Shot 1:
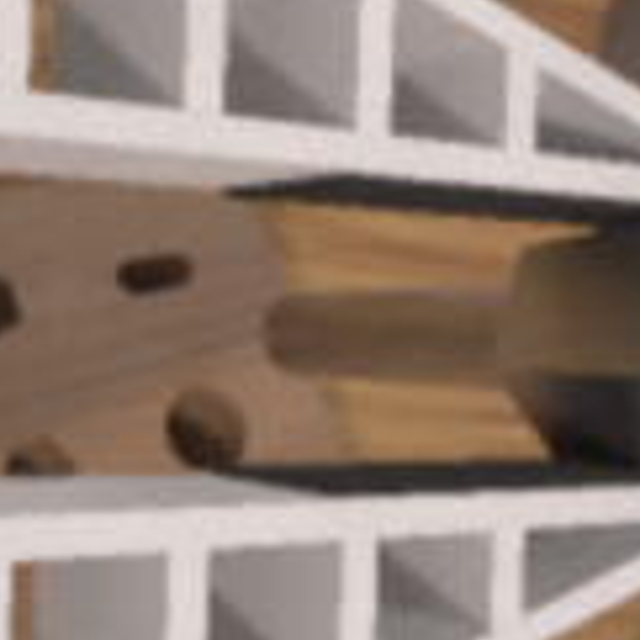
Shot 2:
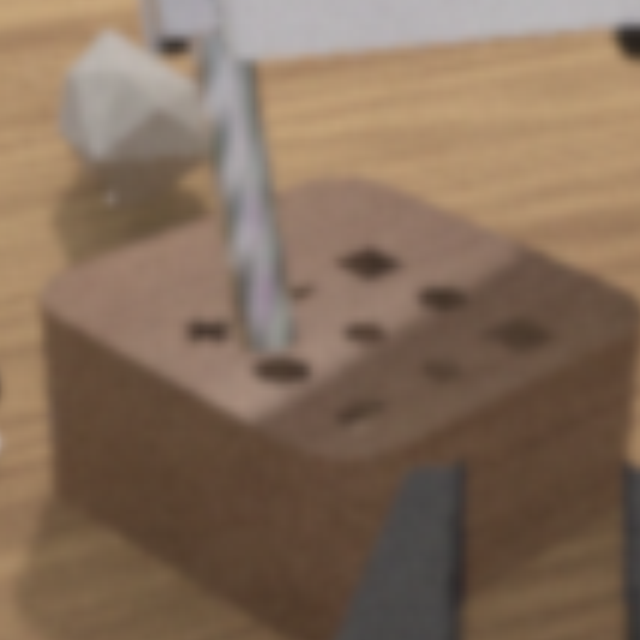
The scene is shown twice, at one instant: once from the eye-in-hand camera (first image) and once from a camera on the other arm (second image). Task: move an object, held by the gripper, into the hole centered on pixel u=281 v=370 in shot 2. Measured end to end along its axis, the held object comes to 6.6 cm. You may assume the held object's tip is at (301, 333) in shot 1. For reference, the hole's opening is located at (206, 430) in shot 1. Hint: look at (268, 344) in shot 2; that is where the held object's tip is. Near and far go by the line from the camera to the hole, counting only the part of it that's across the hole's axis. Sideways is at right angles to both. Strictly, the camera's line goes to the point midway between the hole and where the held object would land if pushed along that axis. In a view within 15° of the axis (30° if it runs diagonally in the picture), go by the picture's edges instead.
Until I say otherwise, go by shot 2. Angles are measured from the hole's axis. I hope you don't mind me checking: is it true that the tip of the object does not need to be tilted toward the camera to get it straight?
Yes
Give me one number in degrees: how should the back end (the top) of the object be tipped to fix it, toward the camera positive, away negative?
+16°
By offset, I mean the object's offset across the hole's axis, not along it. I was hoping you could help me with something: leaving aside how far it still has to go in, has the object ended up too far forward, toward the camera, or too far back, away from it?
forward
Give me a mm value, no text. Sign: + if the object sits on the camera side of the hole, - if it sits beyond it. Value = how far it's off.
9
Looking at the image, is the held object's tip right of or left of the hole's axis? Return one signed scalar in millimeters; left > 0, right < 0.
2
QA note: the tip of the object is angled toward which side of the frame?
Right
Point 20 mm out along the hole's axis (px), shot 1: (304, 374)
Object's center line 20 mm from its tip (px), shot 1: (412, 336)
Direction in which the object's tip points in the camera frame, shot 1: [-0.60, 0.00, 0.80]
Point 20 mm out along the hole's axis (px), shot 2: (281, 248)
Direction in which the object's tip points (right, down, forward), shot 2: [0.11, 0.94, 0.32]
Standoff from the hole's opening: 9 mm
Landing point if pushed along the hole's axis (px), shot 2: (268, 402)
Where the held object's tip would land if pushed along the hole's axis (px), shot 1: (256, 360)
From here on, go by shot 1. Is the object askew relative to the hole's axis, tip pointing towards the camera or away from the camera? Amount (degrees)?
9° away
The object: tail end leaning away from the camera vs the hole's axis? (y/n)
No
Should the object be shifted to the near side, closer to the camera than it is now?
Yes
